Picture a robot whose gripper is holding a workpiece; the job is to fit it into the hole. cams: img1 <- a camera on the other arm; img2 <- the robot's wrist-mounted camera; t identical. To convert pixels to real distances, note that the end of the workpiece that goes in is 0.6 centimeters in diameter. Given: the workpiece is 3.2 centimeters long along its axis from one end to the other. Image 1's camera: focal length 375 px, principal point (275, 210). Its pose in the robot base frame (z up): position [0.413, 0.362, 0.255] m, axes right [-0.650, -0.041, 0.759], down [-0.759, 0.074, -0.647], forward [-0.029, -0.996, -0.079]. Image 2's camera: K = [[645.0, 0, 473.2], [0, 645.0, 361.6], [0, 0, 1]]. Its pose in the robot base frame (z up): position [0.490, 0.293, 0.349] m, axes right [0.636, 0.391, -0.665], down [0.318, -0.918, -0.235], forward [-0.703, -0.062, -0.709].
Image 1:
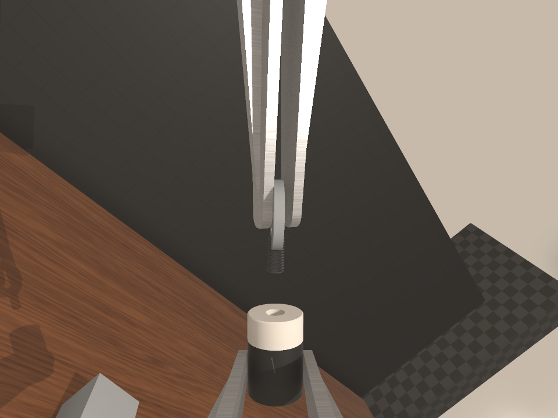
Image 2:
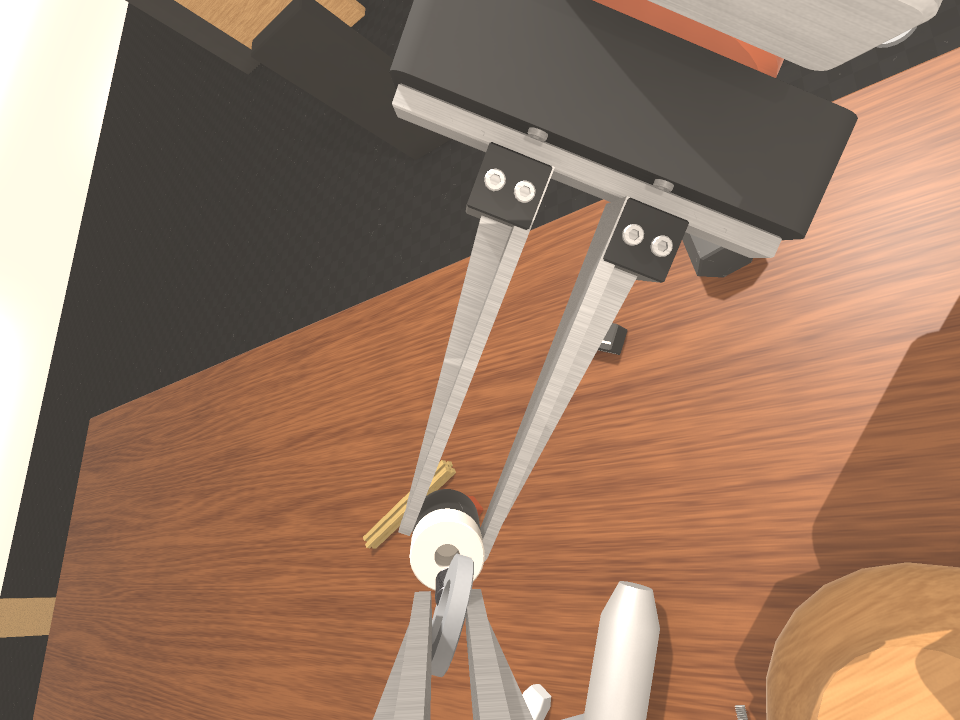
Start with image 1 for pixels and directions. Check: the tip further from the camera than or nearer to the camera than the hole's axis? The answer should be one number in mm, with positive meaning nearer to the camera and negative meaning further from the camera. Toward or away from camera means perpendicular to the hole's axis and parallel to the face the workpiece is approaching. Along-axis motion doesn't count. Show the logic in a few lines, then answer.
Image 1: tip at (275, 271), hole at (275, 312)
Image 2: tip at (447, 579), hole at (447, 556)
Let g be the gap along the axis, d the offset away from image 1's camera, and s the offset to the right in image 1
s ≈ 0.1 mm
In image 1 it looks 14.0 mm out along the axis: 0.94 g + 0.33 d = 14.0
In image 2 it looks 5.4 mm out along the axis: 0.37 g + 0.86 d - 0.35 s = 5.4
Solving: g = 14.9 mm, d = -0.1 mm
Answer: 0.1
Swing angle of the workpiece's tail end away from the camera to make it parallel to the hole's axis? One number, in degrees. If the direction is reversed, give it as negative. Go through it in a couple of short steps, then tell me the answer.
If it were straight, the workpiece would be seen about 77° from end-on
It's seen about 73° from end-on
Its tail end leans 77 - 73 = 4° nearer to the camera, so its tip points further from the camera
Answer: 4
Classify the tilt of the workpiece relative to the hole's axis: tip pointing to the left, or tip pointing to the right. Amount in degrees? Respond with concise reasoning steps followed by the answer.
Tip at (275, 271)
30 mm back along its center line: (277, 185)
If it were straight, that would be at (275, 185)
The difference has a component of 2.2 px to the right
At about 2.92 px/mm, that's 2.2 / 2.92 = 0.8 mm
Its tail end leans asin(0.8 / 30) = 2° that way, so its tip points to the left
Answer: 2 degrees left
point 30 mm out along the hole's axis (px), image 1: (275, 228)
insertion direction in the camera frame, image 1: [0.00, 1.00, 0.07]
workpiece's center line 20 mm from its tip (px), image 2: (448, 613)
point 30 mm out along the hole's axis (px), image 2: (448, 610)
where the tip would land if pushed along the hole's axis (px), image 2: (447, 555)
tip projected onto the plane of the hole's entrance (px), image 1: (275, 312)
